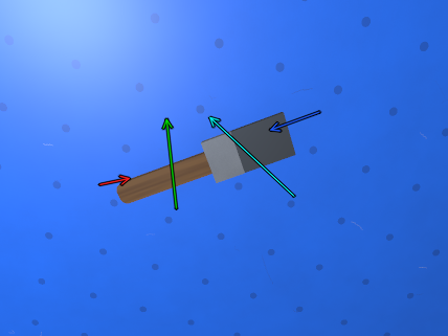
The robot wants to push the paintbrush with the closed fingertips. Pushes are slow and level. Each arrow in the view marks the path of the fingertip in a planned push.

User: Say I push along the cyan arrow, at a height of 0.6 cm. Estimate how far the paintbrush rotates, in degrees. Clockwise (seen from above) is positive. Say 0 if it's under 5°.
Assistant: -40
